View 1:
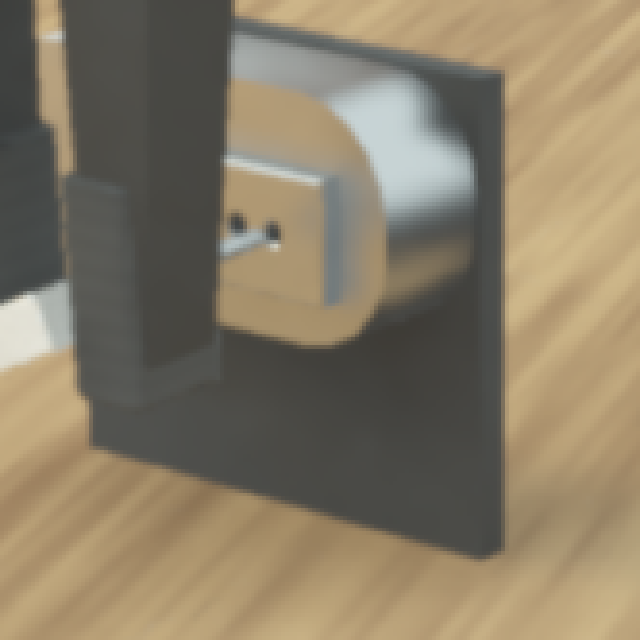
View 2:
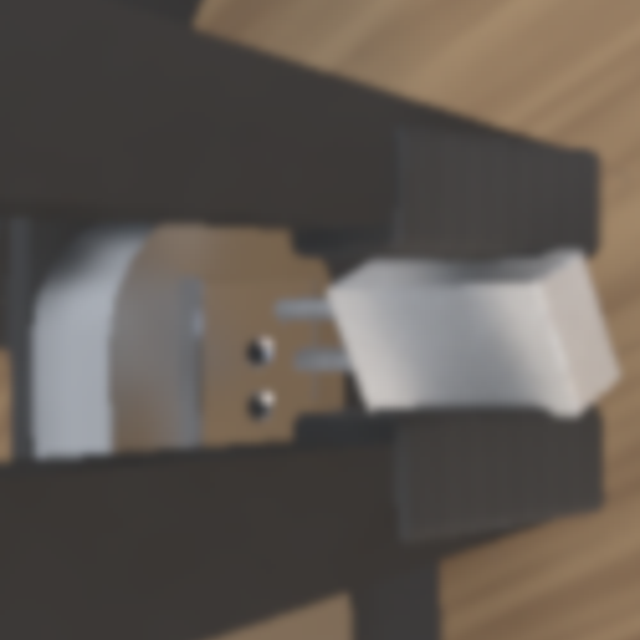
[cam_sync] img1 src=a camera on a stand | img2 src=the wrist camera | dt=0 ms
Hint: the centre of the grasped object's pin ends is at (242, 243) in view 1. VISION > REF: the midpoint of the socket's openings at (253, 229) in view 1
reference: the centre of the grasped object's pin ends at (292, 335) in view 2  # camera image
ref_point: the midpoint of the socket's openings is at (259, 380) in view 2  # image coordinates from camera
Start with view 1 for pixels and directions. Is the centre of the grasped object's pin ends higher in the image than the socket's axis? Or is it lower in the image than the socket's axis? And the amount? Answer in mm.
1.0 mm lower
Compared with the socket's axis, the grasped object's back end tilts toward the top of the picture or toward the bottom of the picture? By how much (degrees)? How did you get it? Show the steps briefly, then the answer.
Leading end at (242, 243)
30 mm back along its center line: (46, 321)
If it were straight, that would be at (41, 308)
The difference has a component of 13.6 px toward the bottom of the picture
At about 10.02 px/mm, that's 13.6 / 10.02 = 1.4 mm
Its back end leans asin(1.4 / 30) = 3° that way, so its leading end points toward the top of the picture
Answer: 3 degrees down
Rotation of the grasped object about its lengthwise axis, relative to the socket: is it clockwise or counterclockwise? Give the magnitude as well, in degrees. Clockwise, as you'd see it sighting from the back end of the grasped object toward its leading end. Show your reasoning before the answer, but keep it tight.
Across its leading end, its midline runs from (239, 234) to (245, 251)
Matched to the socket, that would run from (242, 234) to (242, 251)
So it's rolled about 26° counterclockwise
Answer: 26 degrees counterclockwise
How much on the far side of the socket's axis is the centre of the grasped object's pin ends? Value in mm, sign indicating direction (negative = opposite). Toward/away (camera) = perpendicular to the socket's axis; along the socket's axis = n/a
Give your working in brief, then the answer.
View 1: leading end at (242, 243), socket at (253, 229)
View 2: leading end at (292, 335), socket at (259, 380)
Let g be the gap along the axis, d the offset away from view 1's camera, and s the offset downward in view 1
s ≈ 1.0 mm
In view 1 it looks 1.6 mm out along the axis: 0.71 g + 0.71 d = 1.6
In view 2 it looks -4.2 mm across the axis (down is positive): 0.89 d - 0.46 s = -4.2
Solving: g = 6.5 mm, d = -4.2 mm
Answer: -4.2
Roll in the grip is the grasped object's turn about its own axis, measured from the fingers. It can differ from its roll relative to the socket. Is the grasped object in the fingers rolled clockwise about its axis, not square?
No
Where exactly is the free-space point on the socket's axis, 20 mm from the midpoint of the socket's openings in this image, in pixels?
(125, 271)
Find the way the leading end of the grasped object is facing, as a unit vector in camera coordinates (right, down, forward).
[0.58, -0.34, 0.74]
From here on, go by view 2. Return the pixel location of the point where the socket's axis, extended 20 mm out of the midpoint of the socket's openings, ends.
(392, 386)
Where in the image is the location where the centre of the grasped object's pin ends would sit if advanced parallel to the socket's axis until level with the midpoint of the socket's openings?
(252, 334)
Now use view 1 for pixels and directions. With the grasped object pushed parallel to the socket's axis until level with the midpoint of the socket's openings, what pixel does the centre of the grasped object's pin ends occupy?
(283, 229)
